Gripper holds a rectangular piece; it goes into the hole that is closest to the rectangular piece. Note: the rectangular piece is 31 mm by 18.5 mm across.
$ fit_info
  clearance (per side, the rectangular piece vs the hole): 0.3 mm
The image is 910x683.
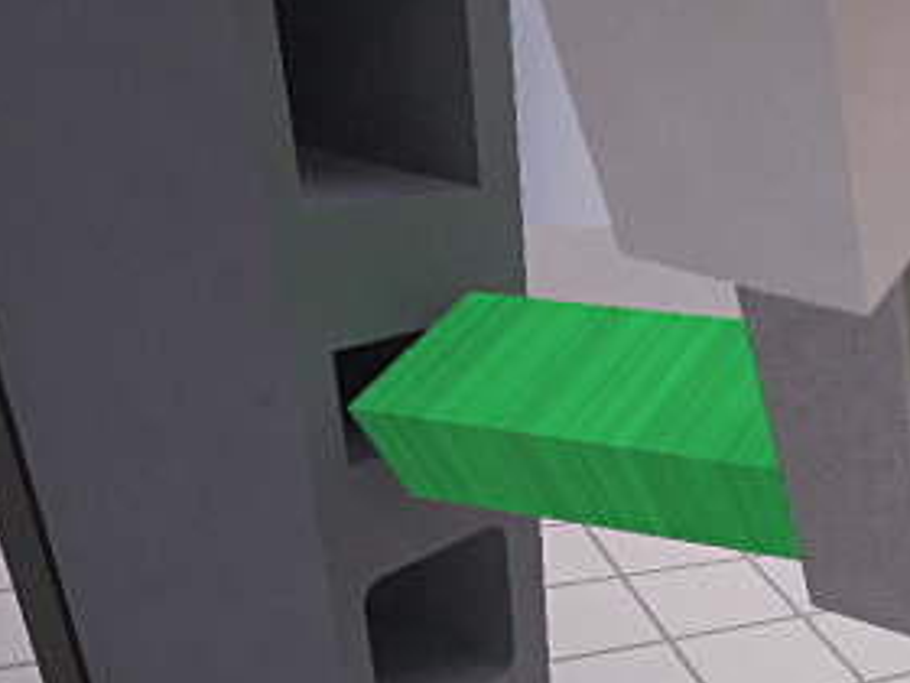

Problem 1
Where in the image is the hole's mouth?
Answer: (420,387)

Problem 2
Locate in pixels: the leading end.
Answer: (434,391)

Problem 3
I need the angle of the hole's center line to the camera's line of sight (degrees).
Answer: 47°

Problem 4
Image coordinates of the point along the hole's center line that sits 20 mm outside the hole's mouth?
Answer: (519,416)

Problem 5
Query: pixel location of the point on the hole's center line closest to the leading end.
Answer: (434,391)

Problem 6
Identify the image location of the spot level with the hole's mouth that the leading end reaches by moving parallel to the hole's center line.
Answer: (420,387)

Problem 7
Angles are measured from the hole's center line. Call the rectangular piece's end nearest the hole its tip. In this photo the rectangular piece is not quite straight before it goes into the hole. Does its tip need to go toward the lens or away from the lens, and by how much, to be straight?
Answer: Toward the lens, 3°

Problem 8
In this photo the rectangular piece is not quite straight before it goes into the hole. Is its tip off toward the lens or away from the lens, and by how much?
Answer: Away from the lens, 3°

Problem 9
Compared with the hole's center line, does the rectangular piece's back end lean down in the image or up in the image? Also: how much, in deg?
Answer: Up, 7°

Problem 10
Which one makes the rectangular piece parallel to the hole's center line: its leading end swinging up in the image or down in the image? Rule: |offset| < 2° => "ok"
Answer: Up

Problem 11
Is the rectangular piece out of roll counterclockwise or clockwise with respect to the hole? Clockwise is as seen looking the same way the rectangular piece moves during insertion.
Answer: Counterclockwise

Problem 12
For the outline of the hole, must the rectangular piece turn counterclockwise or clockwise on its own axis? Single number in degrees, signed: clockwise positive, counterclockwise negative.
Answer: 24
